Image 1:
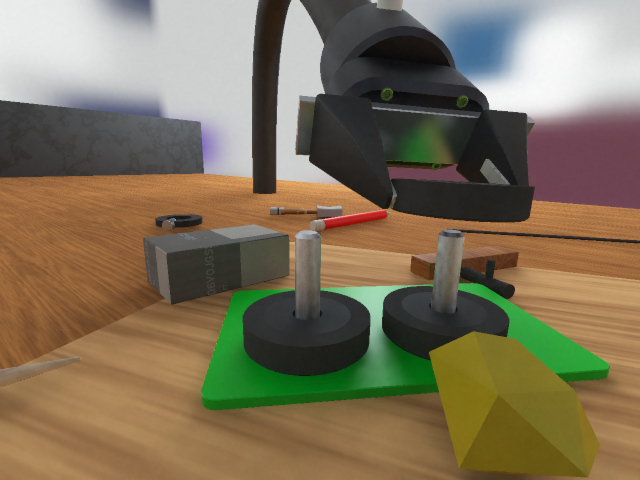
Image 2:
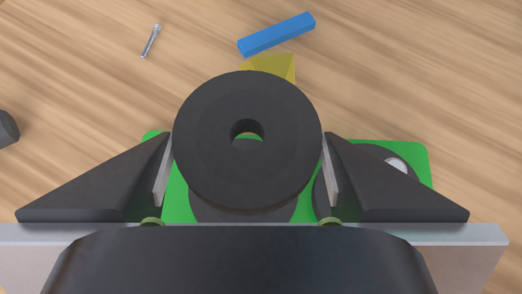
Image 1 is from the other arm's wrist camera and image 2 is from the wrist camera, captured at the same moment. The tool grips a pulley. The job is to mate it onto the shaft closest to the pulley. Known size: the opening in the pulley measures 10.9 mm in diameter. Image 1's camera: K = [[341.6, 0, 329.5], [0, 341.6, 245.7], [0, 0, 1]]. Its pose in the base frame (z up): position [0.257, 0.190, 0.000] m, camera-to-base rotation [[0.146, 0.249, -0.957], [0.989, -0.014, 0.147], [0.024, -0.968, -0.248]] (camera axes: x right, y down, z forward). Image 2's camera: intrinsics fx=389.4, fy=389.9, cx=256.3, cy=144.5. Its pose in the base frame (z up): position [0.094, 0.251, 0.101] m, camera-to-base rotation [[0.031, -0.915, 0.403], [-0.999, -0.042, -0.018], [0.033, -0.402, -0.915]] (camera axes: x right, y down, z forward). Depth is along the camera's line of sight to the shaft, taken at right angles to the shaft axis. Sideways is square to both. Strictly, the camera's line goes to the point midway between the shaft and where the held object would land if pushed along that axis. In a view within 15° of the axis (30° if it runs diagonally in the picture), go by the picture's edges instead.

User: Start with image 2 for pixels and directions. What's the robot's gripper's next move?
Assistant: Shift the pulley 1 mm to the left and 2 mm toward the viewer. Then push it straight on.
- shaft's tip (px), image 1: (451, 231)
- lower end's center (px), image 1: (454, 212)
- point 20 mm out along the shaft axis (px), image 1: (458, 175)
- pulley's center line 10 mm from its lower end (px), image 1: (458, 183)
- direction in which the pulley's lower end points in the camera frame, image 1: [-0.05, 0.97, 0.22]
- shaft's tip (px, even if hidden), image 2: (243, 162)
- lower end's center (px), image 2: (247, 147)
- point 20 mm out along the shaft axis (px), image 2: (244, 137)
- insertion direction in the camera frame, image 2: [-0.03, 0.40, 0.92]
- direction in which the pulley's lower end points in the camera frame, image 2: [0.00, 0.38, 0.93]
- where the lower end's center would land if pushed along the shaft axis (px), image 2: (247, 155)
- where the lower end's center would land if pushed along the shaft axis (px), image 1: (452, 232)

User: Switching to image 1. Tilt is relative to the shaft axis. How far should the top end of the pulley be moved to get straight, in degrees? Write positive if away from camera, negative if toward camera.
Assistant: -2.3°

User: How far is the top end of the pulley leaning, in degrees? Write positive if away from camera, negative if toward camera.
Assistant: +2.3°
